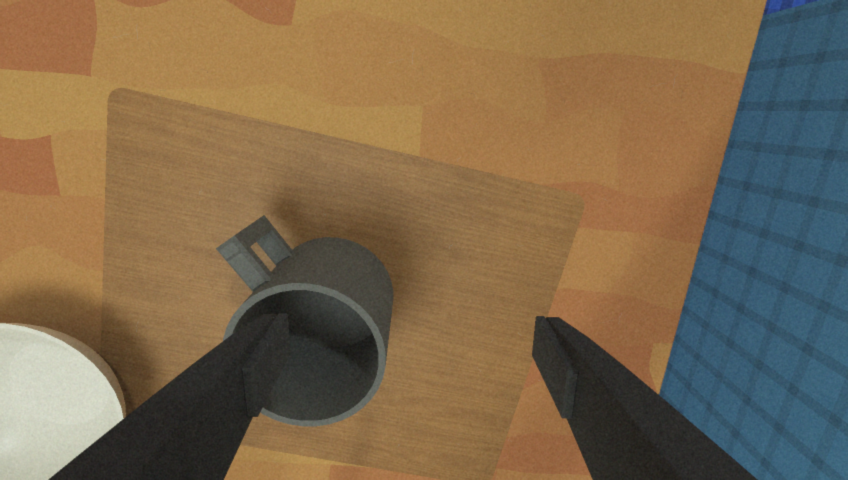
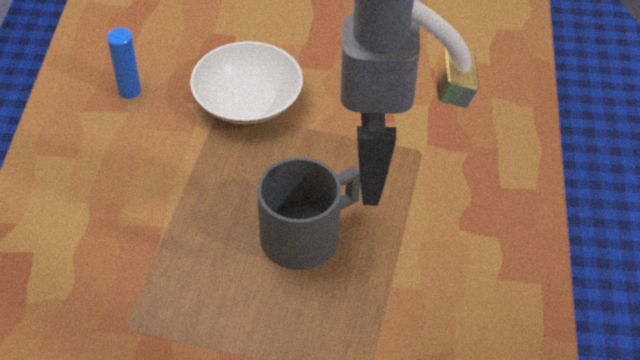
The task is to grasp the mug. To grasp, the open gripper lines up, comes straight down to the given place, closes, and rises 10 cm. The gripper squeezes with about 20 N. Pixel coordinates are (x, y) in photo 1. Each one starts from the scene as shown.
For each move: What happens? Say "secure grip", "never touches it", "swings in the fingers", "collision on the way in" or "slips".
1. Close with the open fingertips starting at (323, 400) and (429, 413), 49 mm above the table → collision on the way in
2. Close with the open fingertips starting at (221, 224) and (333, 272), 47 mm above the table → collision on the way in
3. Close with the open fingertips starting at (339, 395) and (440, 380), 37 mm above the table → never touches it
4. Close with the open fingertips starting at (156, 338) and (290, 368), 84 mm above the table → never touches it
